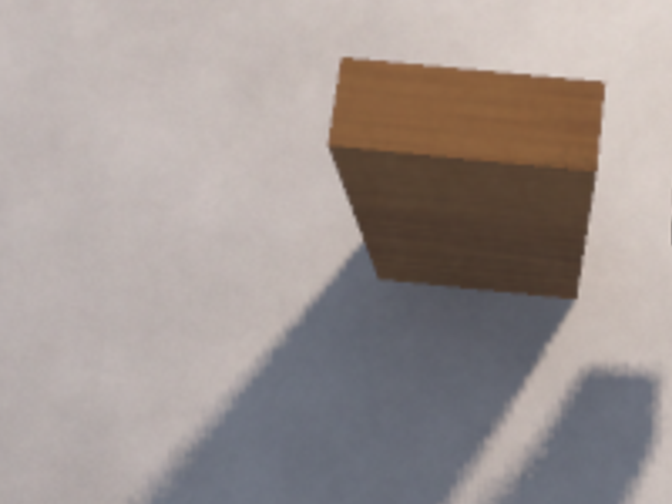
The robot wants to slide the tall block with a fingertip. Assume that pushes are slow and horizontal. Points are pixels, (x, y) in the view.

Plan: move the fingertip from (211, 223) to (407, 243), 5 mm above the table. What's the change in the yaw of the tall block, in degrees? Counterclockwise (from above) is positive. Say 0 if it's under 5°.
0
